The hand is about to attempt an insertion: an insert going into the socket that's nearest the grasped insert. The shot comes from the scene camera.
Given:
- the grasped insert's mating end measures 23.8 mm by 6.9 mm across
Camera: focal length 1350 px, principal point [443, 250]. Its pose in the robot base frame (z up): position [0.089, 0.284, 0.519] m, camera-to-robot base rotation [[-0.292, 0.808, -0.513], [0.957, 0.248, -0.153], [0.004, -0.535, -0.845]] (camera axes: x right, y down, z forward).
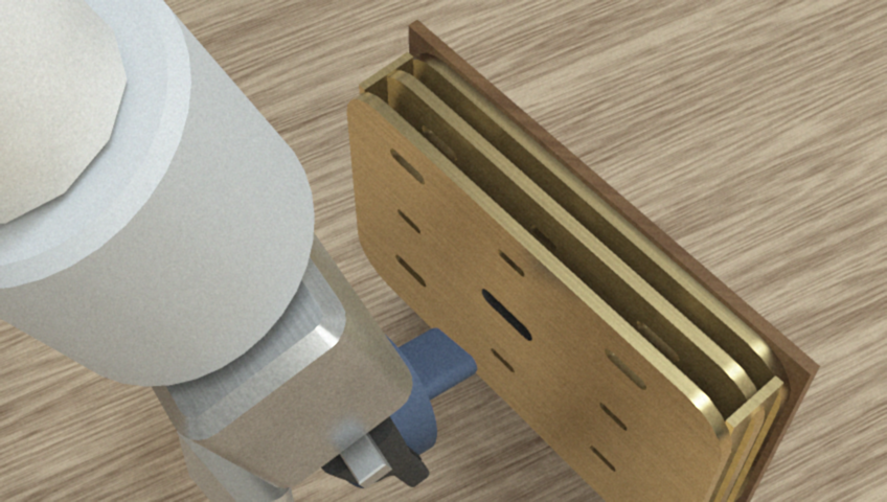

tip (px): [455, 349]
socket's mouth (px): [506, 314]
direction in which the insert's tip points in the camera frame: [0.79, -0.42, 0.44]
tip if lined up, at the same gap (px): [456, 354]
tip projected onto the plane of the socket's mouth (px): [506, 309]
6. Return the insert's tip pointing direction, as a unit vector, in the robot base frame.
[-0.80, 0.59, -0.14]
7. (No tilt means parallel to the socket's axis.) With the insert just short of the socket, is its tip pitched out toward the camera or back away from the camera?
Back away from the camera
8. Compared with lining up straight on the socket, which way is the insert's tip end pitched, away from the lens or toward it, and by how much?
Away from the lens, 5.9°
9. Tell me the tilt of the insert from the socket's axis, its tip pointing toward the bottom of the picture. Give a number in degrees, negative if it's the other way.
7.6
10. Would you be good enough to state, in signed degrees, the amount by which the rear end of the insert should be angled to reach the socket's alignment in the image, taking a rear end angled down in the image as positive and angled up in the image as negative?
+7.6°
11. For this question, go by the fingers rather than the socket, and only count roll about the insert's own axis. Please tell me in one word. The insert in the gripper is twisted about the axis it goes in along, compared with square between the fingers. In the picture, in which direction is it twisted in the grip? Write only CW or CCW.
CCW
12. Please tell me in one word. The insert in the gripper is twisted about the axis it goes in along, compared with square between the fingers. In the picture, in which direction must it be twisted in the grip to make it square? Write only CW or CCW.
CW
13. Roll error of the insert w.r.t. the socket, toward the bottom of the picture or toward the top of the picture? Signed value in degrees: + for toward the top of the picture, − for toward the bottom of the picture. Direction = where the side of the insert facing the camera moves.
16.8
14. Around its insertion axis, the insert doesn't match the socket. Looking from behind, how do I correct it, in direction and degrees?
Clockwise by 16.8°
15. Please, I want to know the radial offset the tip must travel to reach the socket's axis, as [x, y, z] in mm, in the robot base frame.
[0.2, 0.4, -2.6]
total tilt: 9.6°
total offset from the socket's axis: 2.7 mm
